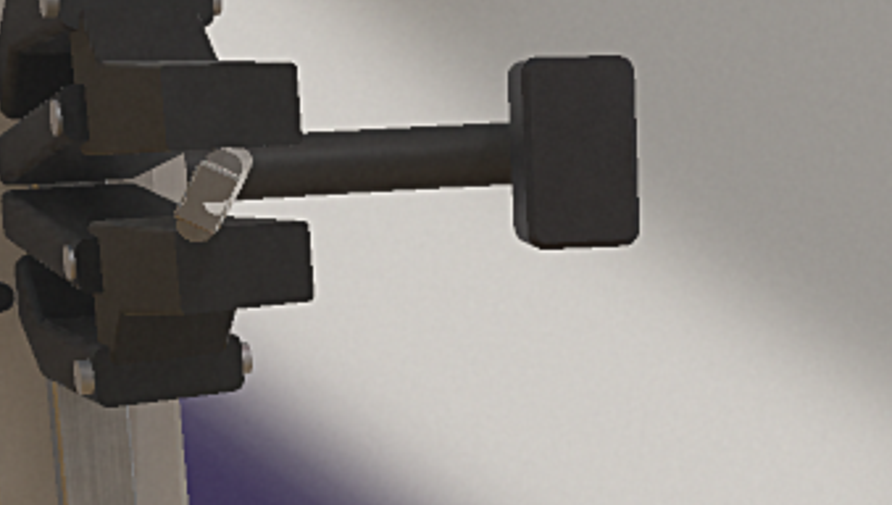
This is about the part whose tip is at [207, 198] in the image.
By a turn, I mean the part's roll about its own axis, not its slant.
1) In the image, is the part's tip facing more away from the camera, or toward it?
toward

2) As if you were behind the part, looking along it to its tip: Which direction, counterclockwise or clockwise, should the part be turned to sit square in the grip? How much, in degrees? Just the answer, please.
clockwise, 29°

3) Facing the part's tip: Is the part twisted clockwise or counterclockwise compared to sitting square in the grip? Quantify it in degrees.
clockwise, 29°
